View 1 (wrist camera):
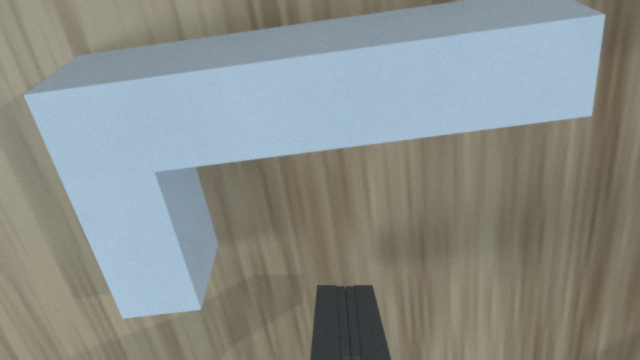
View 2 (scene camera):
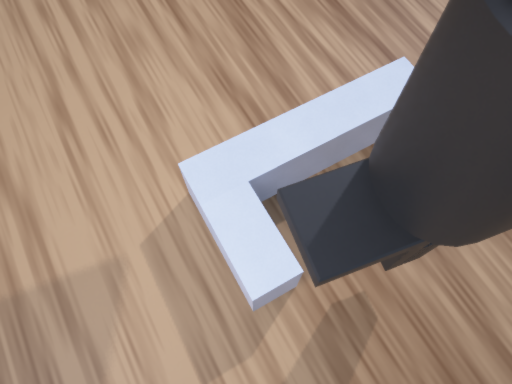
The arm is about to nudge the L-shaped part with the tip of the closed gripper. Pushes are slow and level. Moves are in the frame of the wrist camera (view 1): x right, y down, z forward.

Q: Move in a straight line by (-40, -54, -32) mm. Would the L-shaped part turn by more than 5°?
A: Yes
